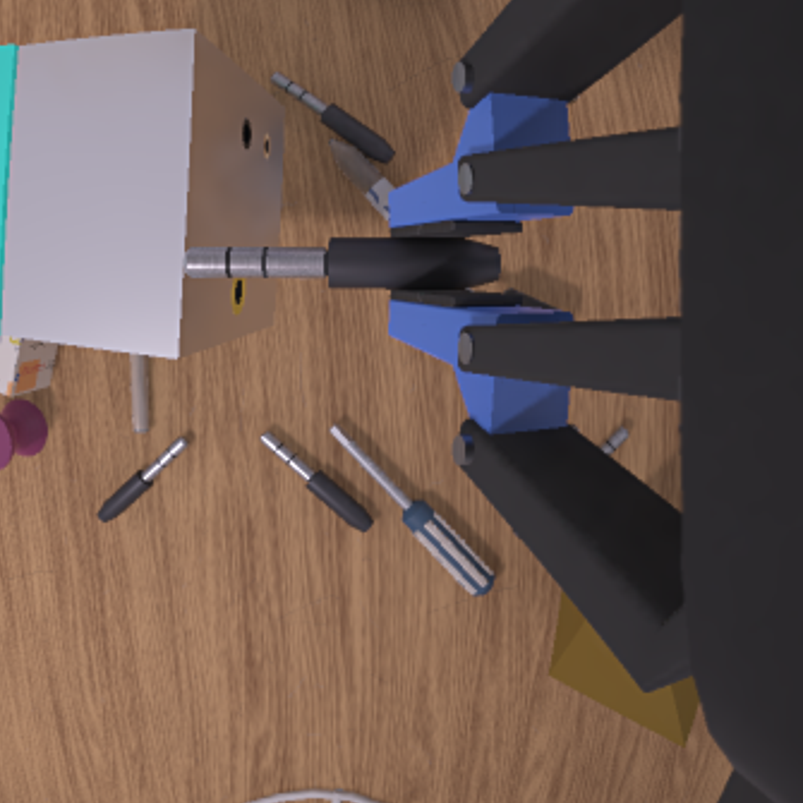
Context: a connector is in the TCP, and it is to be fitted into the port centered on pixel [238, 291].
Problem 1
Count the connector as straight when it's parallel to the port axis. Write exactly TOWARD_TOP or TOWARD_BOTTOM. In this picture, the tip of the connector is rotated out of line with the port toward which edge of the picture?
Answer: TOWARD_BOTTOM
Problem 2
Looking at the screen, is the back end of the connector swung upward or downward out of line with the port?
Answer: upward
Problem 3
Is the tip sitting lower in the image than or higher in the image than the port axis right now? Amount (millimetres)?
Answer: 6.0 mm higher
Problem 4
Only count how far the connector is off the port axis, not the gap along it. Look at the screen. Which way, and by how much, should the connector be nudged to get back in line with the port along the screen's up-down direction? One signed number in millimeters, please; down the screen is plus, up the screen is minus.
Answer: +6.0 mm
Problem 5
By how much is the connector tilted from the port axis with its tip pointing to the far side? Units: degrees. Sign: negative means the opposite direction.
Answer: -5
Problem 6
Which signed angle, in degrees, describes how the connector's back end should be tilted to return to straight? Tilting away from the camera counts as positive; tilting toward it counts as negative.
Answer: -5°
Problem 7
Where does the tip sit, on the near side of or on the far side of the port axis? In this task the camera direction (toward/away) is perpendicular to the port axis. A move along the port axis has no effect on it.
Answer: near side
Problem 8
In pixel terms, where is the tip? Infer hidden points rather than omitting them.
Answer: (186, 262)
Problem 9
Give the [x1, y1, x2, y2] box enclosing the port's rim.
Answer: [234, 278, 242, 304]
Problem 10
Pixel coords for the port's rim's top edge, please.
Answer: (239, 278)
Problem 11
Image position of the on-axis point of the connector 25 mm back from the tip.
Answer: (305, 262)
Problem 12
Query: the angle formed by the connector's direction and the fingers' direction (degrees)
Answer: 69
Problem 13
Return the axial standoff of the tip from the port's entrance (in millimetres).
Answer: 1.7
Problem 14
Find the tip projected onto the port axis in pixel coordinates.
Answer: (244, 292)
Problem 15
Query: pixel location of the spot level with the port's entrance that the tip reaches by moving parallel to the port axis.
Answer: (178, 261)
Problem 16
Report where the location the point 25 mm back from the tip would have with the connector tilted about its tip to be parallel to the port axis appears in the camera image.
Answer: (303, 270)
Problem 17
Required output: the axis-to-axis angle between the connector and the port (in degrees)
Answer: 6
